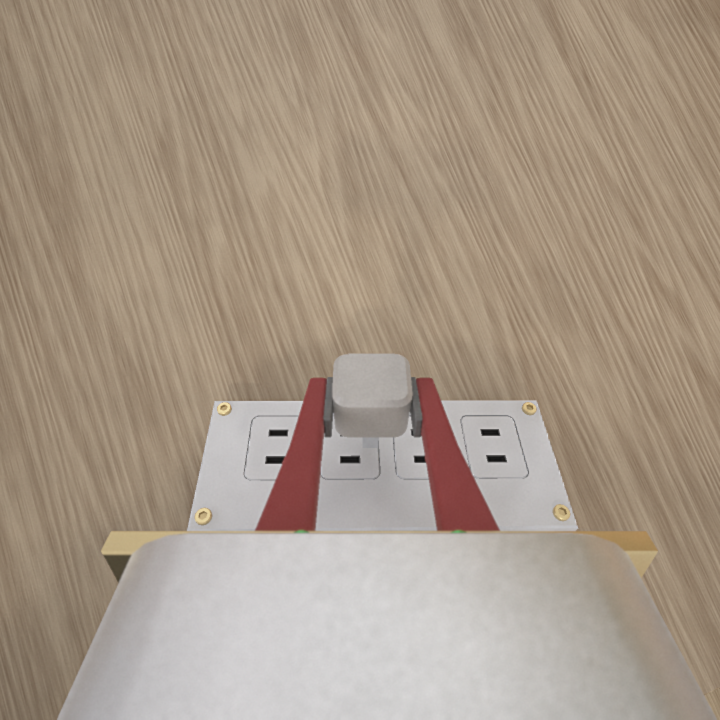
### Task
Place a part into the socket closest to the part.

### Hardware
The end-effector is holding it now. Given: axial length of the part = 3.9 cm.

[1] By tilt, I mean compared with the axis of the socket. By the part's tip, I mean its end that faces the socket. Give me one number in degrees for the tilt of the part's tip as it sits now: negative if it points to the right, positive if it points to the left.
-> -2°
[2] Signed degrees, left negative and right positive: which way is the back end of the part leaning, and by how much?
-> -2°
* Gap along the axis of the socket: 8.8 mm
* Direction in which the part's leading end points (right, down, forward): [0.00, 0.62, 0.78]
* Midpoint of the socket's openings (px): [350, 445]
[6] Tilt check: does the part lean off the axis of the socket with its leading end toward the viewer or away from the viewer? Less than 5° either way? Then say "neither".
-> neither
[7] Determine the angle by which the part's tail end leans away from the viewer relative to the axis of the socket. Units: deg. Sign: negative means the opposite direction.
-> 0
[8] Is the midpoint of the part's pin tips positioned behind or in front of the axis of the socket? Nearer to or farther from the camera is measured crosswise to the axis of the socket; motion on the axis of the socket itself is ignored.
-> Behind
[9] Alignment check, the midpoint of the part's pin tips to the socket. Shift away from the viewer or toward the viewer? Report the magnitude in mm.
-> 1.7 mm toward
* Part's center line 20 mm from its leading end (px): [370, 406]
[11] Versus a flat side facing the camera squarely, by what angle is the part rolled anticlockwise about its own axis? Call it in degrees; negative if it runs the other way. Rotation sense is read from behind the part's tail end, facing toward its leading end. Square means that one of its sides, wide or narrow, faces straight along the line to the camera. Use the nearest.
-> 3
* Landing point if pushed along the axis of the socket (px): [368, 443]
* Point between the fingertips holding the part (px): [371, 385]
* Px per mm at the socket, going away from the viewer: 2.1
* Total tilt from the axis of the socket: 2°
